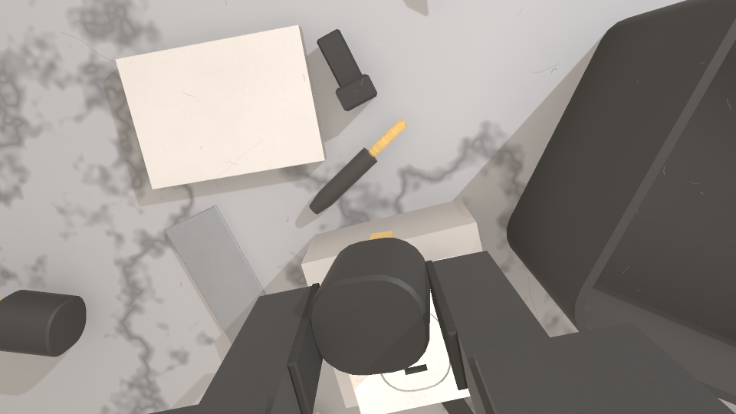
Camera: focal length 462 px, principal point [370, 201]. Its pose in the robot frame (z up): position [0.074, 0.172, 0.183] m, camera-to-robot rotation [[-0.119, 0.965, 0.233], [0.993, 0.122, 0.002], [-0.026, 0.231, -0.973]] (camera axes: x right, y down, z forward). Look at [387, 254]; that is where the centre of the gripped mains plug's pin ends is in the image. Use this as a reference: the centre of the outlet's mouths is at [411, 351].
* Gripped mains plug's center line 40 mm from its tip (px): [369, 323]
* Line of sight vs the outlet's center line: 31.5°
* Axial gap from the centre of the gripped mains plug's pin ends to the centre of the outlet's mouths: 0 mm
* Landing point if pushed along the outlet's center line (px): [387, 253]
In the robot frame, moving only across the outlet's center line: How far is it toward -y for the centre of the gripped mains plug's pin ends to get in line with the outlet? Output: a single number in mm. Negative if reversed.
-11
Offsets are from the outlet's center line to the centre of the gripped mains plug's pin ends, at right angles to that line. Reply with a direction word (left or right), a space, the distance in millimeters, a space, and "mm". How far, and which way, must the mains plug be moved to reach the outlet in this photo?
right 5 mm
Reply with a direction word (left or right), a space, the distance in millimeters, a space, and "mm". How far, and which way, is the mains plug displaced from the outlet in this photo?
left 5 mm
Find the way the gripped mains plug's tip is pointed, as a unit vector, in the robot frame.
[-0.03, 0.10, -0.99]
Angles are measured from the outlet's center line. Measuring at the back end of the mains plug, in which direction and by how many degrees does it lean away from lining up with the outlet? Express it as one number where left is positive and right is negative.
+6.0°
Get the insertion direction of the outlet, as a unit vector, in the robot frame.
[0.00, 0.00, -1.00]
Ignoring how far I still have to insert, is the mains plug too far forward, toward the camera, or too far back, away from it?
It's too far forward.
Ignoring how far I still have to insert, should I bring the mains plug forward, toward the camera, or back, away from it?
I should bring it back.
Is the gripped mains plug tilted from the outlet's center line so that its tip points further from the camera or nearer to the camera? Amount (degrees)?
Nearer, 0.7°
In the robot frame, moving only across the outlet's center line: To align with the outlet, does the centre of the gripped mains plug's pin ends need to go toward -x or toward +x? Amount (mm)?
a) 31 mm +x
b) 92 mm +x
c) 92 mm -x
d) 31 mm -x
a
